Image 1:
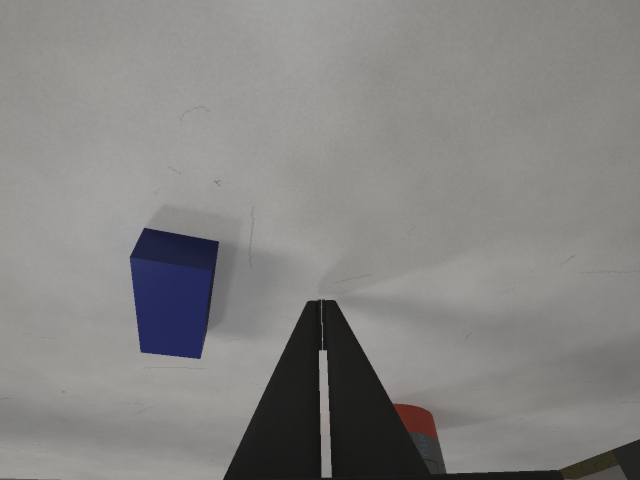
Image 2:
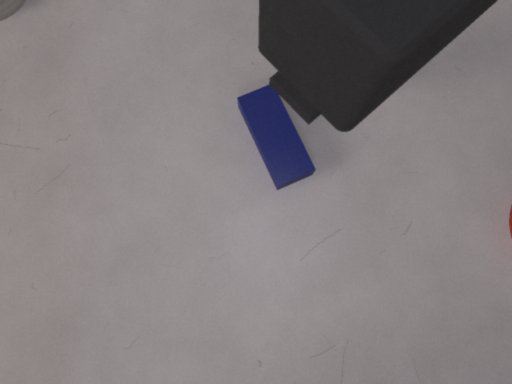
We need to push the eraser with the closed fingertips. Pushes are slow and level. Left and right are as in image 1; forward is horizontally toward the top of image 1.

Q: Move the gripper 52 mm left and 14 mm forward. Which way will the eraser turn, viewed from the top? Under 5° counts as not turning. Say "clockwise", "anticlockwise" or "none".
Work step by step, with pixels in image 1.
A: The push goes from [321, 304] to [165, 283].
In image 1, it goes mostly left.
The center of mass is at [176, 302]. Projected to the push's height, it's at [177, 298].
The push's line passes above the center of mass.
Pushing left, above the center of mass, turns it counterclockwise.
Answer: anticlockwise
